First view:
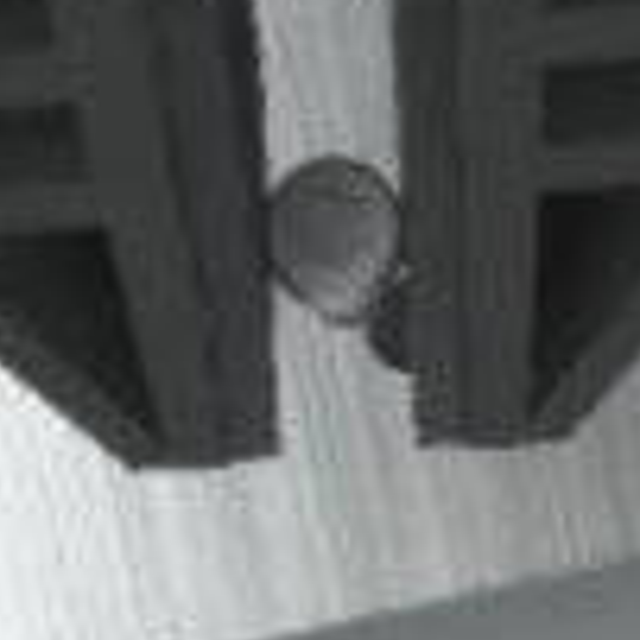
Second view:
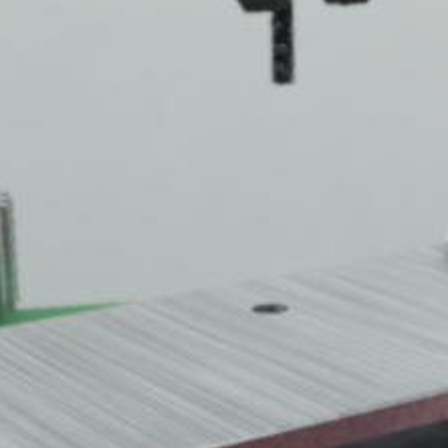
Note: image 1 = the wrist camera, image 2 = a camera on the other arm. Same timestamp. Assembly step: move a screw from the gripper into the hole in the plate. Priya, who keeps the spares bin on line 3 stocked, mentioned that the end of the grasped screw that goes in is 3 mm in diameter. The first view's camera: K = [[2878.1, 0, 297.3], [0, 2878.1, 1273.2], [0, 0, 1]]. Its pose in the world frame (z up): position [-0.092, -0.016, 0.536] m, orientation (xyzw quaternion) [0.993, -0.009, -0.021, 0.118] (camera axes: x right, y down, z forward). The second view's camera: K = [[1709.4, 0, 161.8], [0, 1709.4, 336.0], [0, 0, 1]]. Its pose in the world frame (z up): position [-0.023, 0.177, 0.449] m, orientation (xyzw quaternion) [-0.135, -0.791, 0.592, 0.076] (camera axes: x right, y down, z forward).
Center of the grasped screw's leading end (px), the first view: [346, 291]
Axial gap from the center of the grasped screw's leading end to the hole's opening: 2.62 cm
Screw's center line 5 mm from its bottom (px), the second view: [282, 39]
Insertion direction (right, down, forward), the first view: [0.04, -0.23, 0.97]
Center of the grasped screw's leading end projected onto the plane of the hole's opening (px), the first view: [358, 344]
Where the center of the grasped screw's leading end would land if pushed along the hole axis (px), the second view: [287, 304]
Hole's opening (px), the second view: [269, 308]
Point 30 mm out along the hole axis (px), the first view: [412, 256]
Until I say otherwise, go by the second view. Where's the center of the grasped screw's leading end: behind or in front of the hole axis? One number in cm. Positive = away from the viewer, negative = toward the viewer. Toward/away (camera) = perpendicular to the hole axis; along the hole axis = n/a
0.17
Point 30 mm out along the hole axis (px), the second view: [264, 52]
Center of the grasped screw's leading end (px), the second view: [283, 83]
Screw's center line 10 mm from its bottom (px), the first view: [339, 263]
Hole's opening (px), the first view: [412, 325]
